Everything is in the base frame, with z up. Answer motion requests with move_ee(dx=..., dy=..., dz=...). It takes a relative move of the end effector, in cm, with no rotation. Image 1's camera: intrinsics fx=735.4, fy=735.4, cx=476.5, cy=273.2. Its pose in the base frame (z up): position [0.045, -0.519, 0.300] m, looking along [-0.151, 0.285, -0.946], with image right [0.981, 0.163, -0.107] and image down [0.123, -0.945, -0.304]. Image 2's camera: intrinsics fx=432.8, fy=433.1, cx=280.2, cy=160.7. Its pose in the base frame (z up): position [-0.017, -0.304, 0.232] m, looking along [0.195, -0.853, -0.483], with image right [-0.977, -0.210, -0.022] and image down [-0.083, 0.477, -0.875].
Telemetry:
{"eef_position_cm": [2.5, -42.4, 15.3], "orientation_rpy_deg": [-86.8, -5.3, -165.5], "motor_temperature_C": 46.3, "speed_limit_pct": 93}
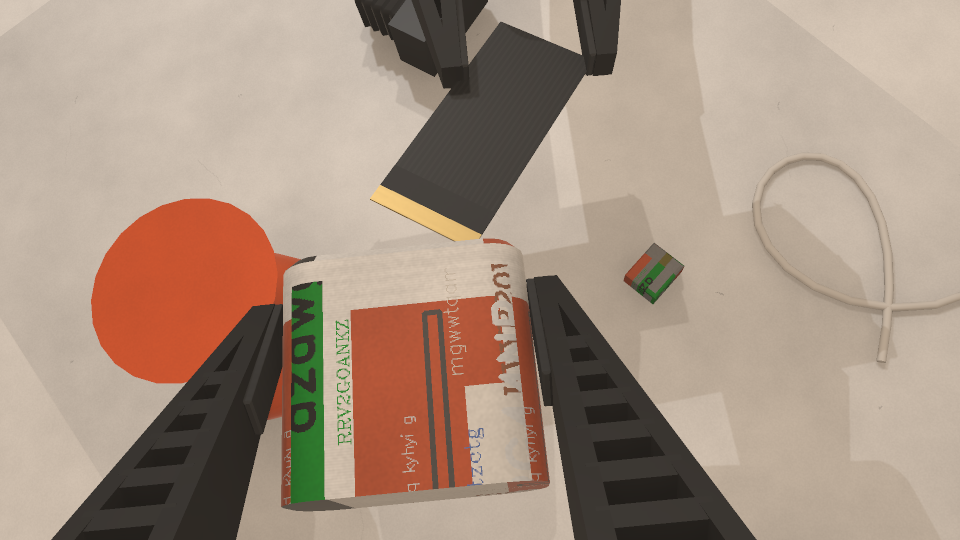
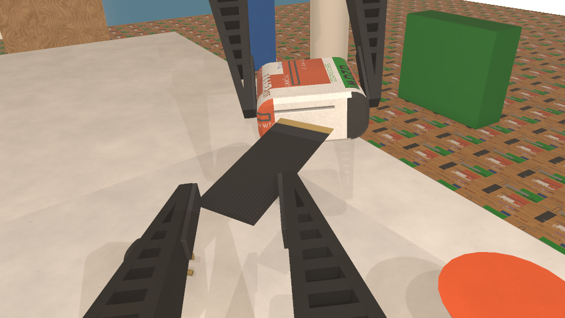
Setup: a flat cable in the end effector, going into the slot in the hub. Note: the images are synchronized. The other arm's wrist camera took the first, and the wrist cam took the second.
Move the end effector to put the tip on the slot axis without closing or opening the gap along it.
move_ee(dx=0.0, dy=0.0, dz=0.3)
